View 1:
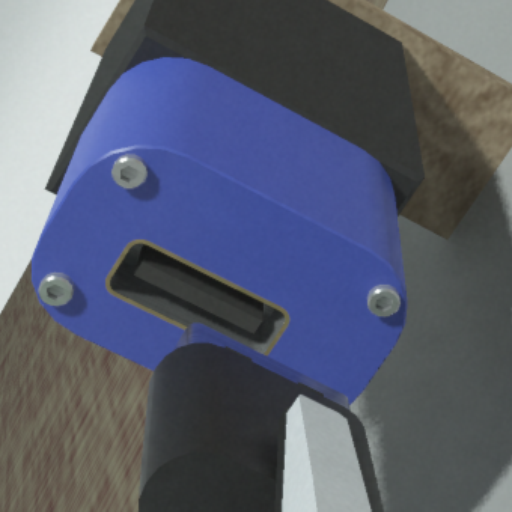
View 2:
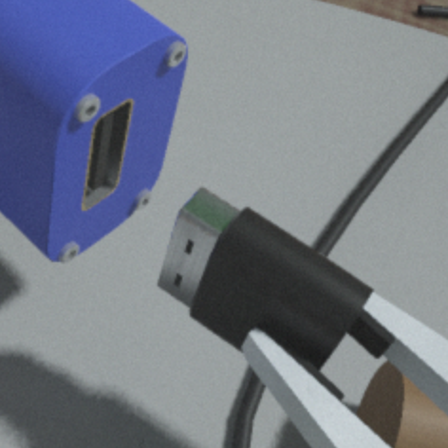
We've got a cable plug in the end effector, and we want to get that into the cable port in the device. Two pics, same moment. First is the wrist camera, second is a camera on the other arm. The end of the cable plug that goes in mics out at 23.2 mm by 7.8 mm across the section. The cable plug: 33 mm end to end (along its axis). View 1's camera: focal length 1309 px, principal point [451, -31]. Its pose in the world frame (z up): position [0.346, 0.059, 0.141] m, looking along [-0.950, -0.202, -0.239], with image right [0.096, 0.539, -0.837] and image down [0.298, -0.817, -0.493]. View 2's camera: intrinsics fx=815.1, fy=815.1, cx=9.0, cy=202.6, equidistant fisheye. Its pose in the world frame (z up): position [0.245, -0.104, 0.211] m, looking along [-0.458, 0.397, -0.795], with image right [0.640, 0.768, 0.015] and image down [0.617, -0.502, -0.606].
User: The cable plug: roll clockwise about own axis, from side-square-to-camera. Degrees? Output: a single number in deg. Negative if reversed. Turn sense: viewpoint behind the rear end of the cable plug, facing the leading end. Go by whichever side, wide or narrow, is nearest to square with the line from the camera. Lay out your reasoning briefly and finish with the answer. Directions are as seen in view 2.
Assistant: Across its leading end, its midline runs from [165, 252] to [190, 224]
Square to the camera, that would run from [165, 256] to [190, 219]
So it's rolled about 36° clockwise
Answer: 36

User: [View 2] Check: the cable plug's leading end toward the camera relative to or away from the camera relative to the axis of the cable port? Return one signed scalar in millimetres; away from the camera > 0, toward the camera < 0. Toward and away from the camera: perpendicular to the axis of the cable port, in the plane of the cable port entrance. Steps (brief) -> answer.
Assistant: View 2: leading end at [178, 238], cable port at [106, 157]
View 1: leading end at [257, 384], cable port at [198, 301]
Let g be the gap along the axis, d the offset away from view 2's camera, and s the offset downward in view 2
s ≈ 2.4 mm
In view 2 it looks 18.6 mm out along the axis: 0.91 g + 0.41 d = 18.6
In view 1 it looks 8.8 mm across the axis (right is positive): 0.98 d + 0.21 s = 8.8
Solving: g = 16.6 mm, d = 8.5 mm
Answer: 8.5

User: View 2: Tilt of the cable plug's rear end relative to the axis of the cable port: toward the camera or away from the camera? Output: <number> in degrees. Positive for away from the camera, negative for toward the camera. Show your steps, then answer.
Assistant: If it were straight, the cable plug would be seen about 73° from end-on
It's seen about 78° from end-on
Its rear end leans 78 - 73 = 5° away from the camera, so its leading end points toward the camera
Answer: 5

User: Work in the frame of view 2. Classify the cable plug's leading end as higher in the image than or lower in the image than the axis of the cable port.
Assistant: lower

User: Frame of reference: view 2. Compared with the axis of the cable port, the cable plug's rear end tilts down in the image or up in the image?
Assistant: up

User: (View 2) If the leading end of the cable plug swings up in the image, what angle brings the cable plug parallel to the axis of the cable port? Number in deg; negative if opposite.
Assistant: 8
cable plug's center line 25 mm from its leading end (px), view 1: [265, 494]
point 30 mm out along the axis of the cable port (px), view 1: [175, 443]
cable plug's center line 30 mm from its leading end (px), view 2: [322, 334]
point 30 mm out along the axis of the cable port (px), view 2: [236, 270]
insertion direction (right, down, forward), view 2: [-0.64, -0.62, 0.46]
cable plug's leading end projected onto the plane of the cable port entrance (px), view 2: [112, 180]
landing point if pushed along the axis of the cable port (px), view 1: [262, 312]
